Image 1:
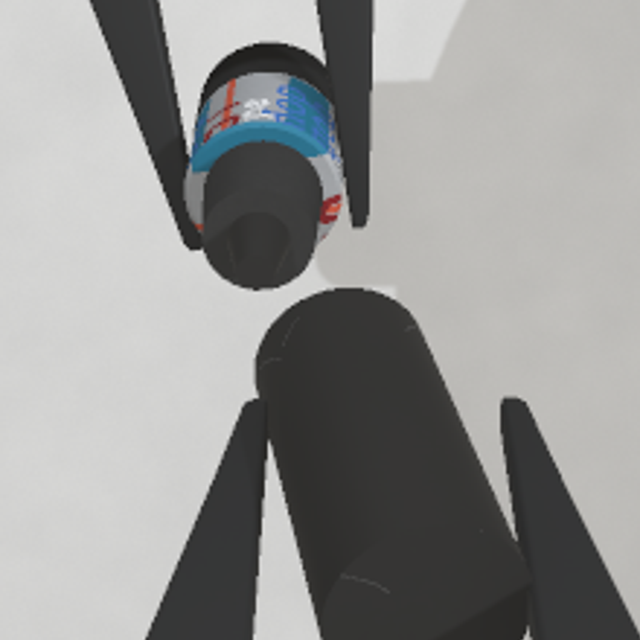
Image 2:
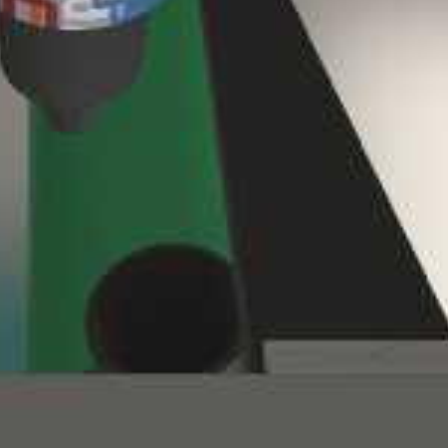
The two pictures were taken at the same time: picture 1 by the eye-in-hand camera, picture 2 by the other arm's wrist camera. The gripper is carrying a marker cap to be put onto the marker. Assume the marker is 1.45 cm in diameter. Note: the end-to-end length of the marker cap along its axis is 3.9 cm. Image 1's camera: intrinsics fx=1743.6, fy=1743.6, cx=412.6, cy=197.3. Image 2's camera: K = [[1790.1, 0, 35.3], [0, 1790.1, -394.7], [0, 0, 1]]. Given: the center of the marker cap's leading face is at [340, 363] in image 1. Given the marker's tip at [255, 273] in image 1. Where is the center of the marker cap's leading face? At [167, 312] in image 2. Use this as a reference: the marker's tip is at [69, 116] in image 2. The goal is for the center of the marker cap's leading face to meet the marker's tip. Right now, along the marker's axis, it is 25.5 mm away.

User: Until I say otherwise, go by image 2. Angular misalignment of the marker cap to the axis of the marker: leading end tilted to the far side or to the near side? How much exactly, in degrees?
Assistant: near side, 2°

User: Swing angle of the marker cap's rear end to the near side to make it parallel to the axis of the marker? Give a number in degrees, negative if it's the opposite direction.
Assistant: 2

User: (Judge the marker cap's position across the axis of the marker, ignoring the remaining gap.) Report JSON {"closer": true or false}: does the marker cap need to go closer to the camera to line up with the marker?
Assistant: {"closer": false}

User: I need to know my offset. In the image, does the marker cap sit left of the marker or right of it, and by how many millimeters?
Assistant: Right of it, 10 mm

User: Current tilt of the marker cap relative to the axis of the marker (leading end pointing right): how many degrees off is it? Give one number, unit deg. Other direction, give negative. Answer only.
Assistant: -10

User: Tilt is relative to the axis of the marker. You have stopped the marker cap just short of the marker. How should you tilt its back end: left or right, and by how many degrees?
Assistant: Left, 10°
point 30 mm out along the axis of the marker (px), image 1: [239, 421]
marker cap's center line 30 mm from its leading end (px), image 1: [405, 548]
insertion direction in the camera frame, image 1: [-0.03, -0.43, 0.90]
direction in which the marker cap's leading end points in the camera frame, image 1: [-0.21, -0.42, 0.88]
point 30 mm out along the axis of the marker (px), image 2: [66, 322]
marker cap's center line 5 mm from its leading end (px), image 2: [174, 343]
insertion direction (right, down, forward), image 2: [0.00, -0.85, -0.53]
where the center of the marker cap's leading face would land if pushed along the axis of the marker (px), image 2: [178, 134]
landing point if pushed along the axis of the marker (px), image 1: [341, 243]

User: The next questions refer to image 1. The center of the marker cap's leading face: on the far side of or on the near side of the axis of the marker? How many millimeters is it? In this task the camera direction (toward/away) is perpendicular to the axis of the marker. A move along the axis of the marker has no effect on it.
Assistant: near side, 4 mm

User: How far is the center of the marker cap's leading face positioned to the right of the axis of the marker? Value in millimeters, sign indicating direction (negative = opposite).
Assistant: 9
